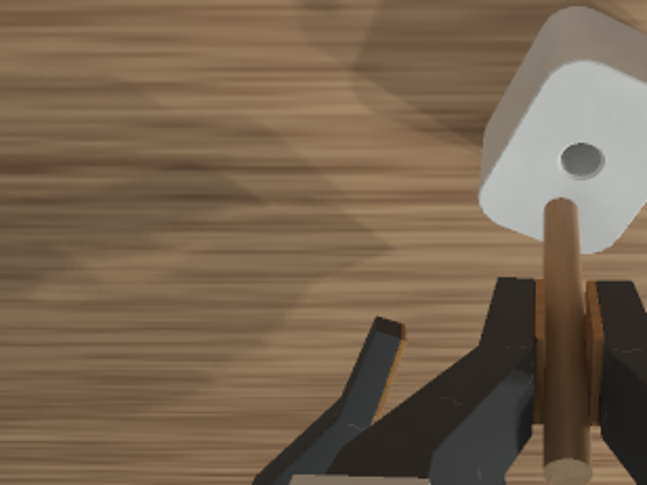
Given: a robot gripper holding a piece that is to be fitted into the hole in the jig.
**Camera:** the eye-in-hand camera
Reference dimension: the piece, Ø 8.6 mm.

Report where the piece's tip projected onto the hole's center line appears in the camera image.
[584, 208]
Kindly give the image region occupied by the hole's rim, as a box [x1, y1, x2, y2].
[560, 145, 601, 177]
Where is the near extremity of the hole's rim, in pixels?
[580, 145]
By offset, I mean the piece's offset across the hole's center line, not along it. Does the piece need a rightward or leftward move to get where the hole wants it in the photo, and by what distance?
Rightward, 5.9 mm
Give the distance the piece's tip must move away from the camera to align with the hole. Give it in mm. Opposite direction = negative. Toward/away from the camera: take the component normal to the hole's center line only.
-0.6
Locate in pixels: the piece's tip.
[560, 211]
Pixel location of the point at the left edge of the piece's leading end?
[543, 212]
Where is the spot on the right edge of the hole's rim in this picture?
[601, 160]
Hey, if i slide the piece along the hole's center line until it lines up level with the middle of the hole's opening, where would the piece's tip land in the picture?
[559, 164]
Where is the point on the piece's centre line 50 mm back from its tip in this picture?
[565, 373]
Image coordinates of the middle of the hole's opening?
[580, 161]
